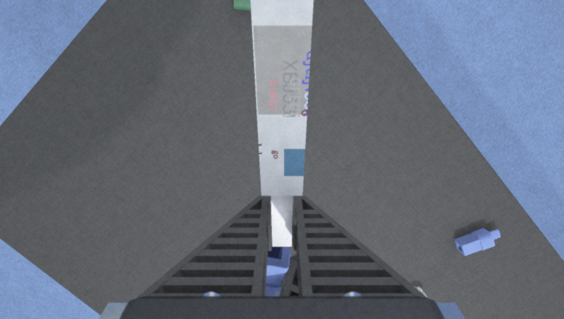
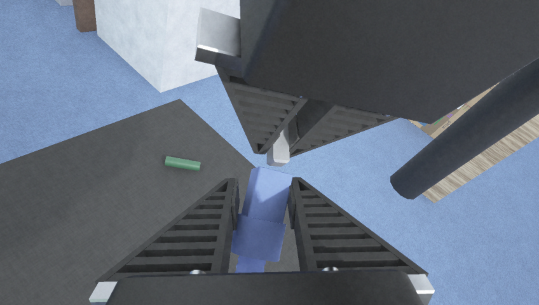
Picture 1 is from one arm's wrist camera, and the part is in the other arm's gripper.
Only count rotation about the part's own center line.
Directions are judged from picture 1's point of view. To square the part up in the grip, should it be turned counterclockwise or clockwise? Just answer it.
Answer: clockwise

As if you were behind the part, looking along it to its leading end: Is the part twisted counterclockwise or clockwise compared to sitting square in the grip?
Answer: clockwise

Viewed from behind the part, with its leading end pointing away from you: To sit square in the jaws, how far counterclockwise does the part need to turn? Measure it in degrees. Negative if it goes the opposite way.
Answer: 15
